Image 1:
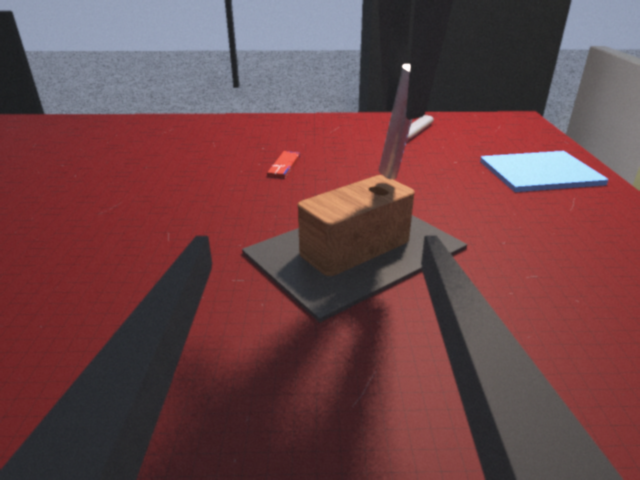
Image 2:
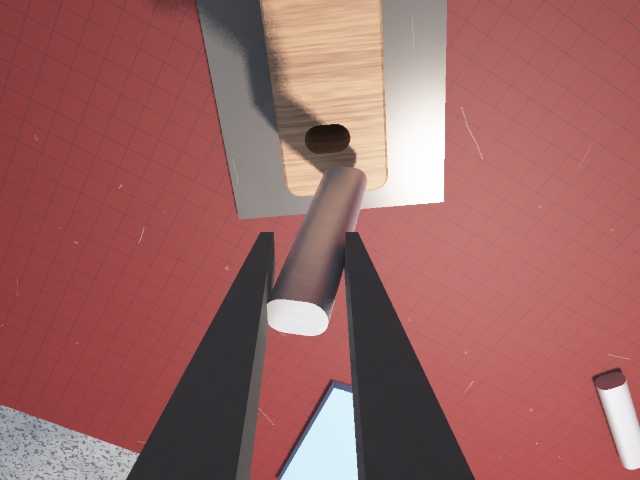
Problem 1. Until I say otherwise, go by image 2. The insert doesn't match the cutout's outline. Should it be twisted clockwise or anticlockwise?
anticlockwise
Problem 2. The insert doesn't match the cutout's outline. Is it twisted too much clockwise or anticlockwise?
clockwise
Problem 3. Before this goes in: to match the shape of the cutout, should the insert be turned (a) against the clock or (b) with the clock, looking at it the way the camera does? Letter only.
a
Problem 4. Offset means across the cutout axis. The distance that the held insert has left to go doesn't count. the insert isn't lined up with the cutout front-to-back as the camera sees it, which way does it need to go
forward, toward the camera
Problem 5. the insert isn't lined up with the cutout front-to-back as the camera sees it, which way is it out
back, away from the camera
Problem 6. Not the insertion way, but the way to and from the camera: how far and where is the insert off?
12 mm too far from the camera
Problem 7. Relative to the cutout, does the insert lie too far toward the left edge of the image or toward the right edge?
It lies too far toward the right edge.
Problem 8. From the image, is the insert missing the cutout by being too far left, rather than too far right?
No
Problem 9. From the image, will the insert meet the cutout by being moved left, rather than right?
Yes
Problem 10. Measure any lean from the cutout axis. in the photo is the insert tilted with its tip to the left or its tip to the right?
right
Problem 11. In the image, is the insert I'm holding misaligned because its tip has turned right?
Yes
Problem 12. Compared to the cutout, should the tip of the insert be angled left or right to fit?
Left.
